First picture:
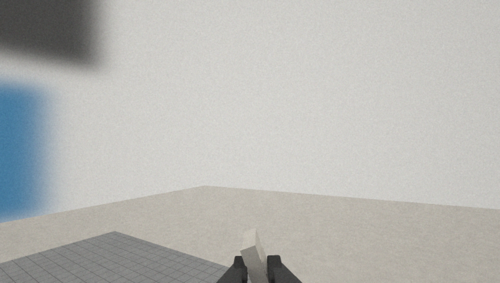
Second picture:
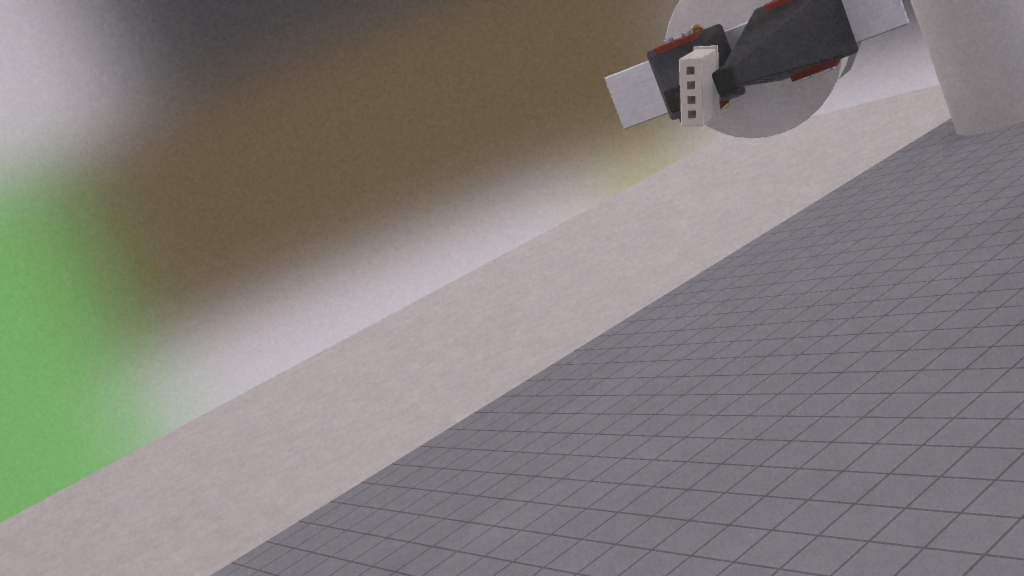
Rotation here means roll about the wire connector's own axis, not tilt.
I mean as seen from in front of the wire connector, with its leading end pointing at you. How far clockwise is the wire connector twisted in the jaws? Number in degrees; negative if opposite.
19
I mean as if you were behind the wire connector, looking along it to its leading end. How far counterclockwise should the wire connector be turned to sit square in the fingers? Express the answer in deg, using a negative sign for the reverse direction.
-19
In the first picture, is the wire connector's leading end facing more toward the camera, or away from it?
away
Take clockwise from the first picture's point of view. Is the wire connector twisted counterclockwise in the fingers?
yes
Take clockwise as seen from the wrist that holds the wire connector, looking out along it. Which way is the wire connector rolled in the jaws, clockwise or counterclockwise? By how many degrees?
19° counterclockwise
